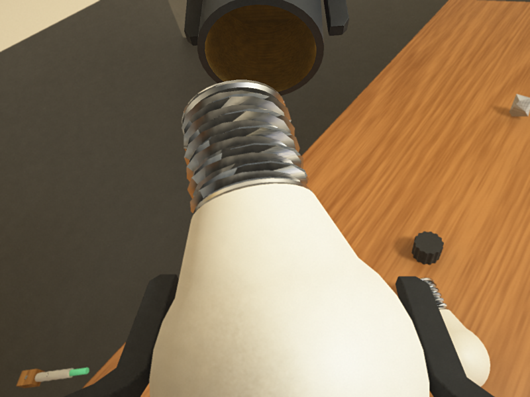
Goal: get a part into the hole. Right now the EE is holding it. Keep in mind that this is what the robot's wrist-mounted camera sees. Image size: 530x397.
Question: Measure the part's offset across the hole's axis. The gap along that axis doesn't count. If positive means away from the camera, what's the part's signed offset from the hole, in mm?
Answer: +6.1 mm
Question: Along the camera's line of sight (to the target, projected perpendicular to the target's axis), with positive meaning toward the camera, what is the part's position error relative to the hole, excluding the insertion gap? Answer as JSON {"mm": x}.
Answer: {"mm": -6.1}
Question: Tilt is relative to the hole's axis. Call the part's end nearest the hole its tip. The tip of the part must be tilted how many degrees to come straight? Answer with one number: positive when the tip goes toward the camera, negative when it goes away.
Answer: +4.3°
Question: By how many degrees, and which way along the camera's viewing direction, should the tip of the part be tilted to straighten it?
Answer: 4.3° toward the camera
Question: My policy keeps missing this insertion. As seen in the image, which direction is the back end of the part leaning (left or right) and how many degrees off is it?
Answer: Right, 12.3 degrees
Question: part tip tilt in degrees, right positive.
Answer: -12.3
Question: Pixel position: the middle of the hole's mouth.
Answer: (260, 56)
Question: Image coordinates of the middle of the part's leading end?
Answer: (234, 117)
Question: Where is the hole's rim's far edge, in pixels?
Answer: (257, 93)
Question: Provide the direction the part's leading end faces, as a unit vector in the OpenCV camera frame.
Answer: [-0.20, -0.89, 0.42]
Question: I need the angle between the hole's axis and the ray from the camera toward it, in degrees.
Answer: 43.8 degrees
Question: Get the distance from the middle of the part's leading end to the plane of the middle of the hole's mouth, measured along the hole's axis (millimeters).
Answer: 13.9 mm
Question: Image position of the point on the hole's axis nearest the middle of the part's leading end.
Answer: (259, 102)
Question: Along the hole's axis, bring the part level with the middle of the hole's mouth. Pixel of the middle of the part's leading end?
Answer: (237, 73)
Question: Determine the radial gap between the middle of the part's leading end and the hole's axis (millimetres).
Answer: 8.2 mm
